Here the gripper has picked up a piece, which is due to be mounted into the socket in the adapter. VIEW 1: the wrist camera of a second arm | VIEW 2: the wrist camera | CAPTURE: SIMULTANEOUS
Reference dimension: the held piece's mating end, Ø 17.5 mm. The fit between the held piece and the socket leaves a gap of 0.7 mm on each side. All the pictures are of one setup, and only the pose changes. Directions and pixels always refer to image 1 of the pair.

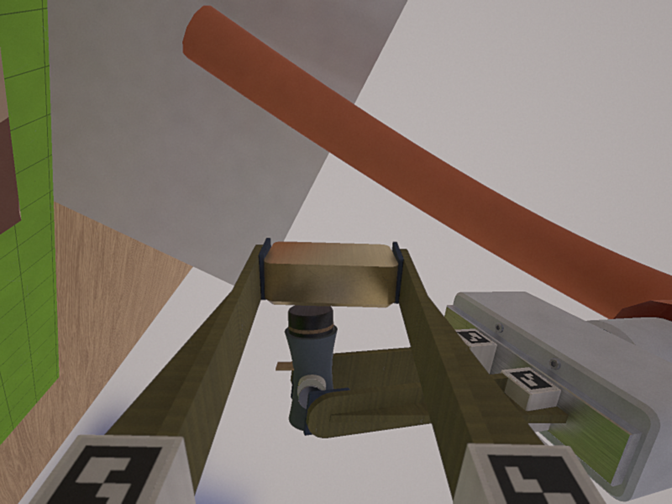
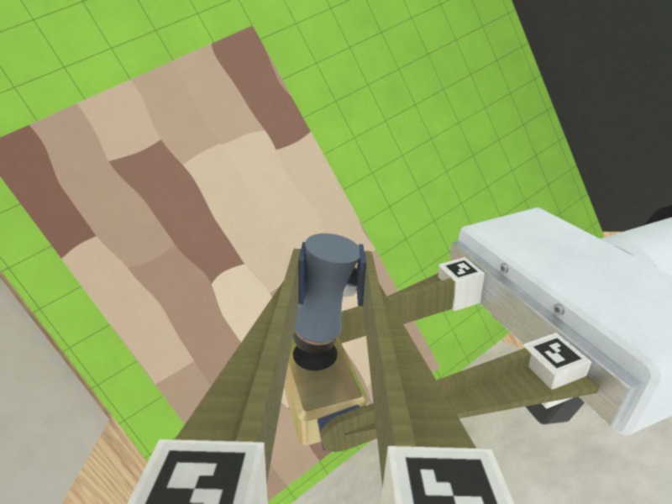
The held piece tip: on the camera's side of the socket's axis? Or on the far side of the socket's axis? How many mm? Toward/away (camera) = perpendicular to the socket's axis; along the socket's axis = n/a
far side, 0.3 mm

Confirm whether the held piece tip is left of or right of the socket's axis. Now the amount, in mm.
left, 1.7 mm

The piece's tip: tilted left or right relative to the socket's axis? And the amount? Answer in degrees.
left, 3 degrees

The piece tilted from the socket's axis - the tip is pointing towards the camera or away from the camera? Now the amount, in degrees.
away, 8 degrees
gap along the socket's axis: 6.6 mm

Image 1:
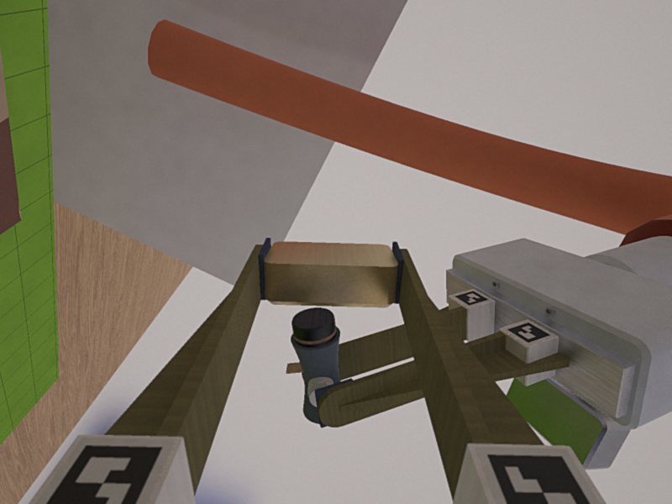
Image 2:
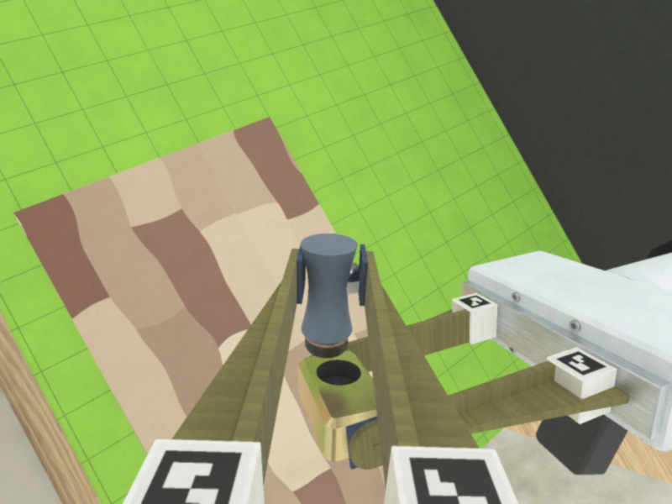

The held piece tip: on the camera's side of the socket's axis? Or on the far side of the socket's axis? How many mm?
far side, 5.4 mm

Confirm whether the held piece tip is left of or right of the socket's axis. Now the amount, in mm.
left, 0.7 mm

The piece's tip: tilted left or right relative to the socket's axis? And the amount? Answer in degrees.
left, 8 degrees

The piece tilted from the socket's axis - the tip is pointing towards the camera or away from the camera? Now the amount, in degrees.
towards, 2 degrees
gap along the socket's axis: 12.8 mm

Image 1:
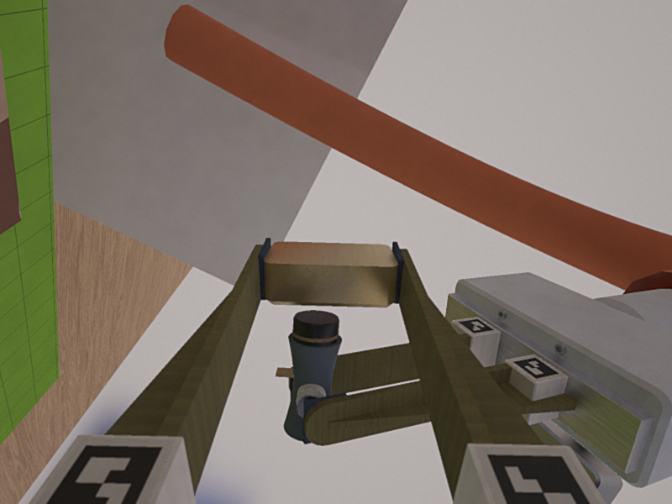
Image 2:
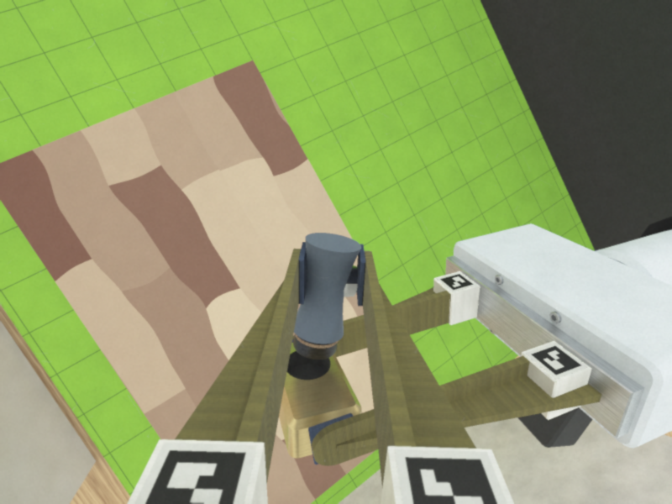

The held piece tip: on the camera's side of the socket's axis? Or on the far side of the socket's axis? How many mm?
camera's side, 2.7 mm

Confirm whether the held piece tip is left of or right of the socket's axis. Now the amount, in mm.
right, 0.8 mm

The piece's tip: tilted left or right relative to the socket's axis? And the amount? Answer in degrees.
right, 3 degrees

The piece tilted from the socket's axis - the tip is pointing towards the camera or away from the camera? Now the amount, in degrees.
away, 9 degrees
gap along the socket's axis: 8.4 mm

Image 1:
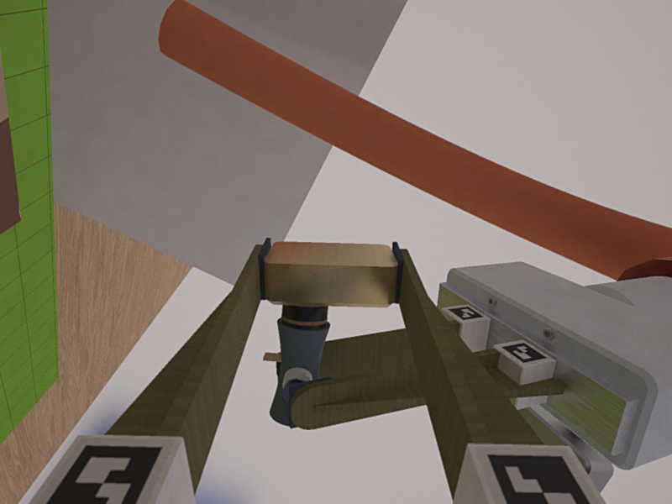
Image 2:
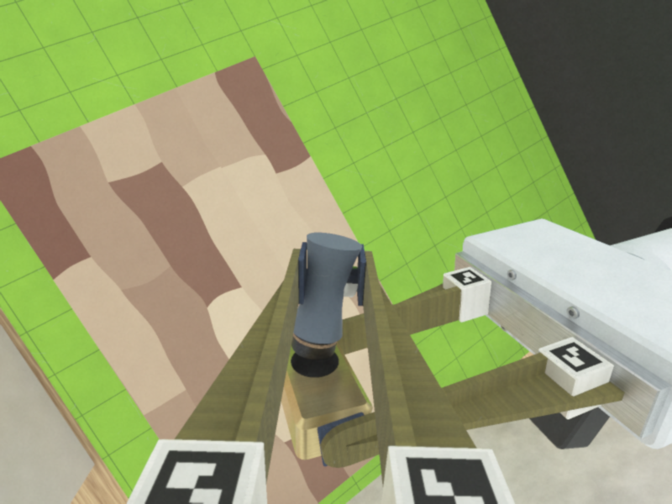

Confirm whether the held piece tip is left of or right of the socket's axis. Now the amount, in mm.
left, 3.4 mm

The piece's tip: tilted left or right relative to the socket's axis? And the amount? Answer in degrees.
right, 4 degrees

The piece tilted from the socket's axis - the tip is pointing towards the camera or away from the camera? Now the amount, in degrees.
away, 11 degrees
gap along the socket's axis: 3.4 mm

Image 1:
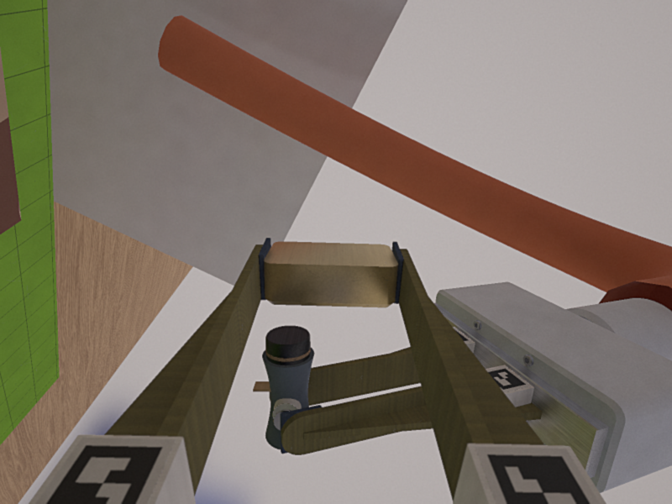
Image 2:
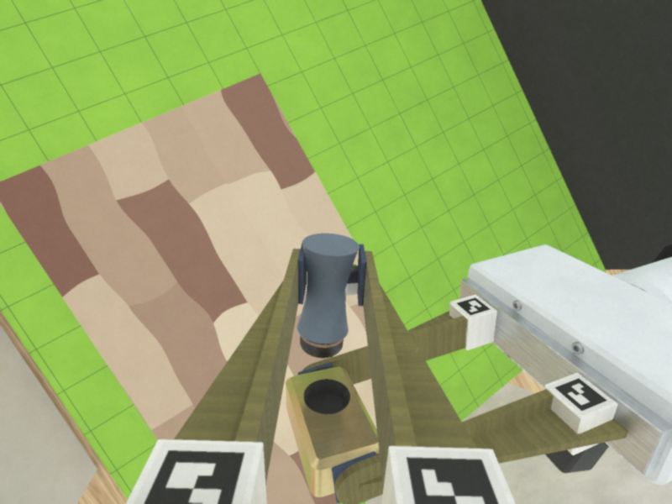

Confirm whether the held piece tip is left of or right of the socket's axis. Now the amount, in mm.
left, 10.2 mm

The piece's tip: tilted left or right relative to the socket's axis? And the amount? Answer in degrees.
left, 1 degree

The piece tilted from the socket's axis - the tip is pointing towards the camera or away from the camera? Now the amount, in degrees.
away, 3 degrees
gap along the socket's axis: 17.5 mm
